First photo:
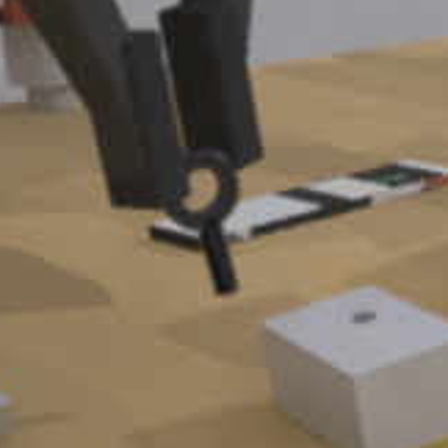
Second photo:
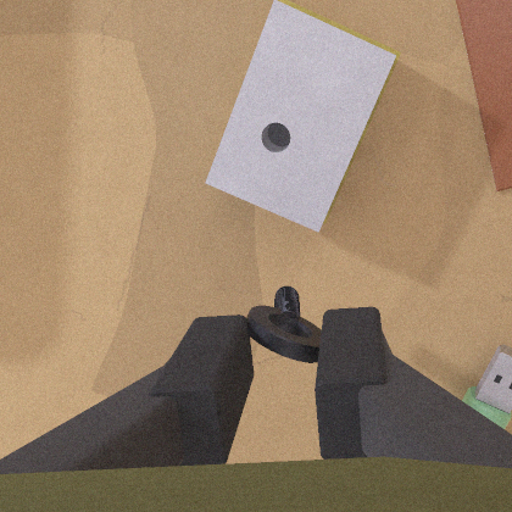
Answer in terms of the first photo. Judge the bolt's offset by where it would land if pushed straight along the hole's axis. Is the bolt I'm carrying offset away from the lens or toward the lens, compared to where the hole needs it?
It's offset away from the lens.

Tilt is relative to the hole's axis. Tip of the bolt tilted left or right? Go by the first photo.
Right

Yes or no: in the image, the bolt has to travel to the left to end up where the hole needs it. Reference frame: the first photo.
No

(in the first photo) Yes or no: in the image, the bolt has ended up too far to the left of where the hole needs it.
Yes

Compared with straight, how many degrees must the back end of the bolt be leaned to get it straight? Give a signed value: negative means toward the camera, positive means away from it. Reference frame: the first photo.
+4°

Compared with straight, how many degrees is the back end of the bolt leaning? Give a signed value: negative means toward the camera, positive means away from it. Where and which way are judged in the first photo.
-4°

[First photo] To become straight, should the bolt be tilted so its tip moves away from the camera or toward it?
It should be tilted so its tip moves toward the camera.
